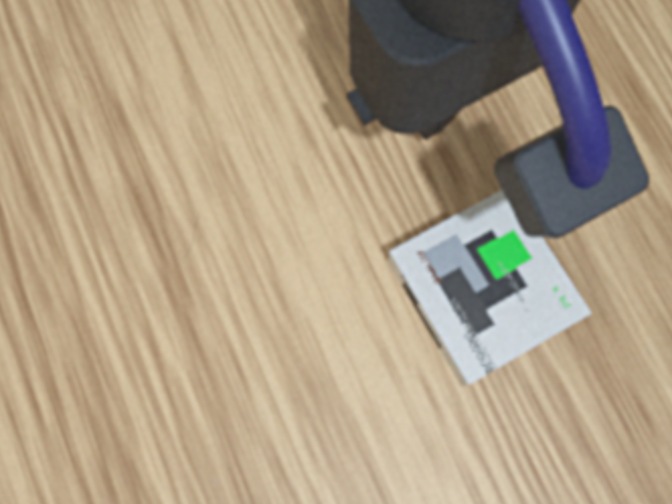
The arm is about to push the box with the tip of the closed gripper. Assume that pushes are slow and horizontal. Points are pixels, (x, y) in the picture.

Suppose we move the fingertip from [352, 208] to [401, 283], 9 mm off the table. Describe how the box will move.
It slides, and turns counterclockwise by about 15° (seen from above).
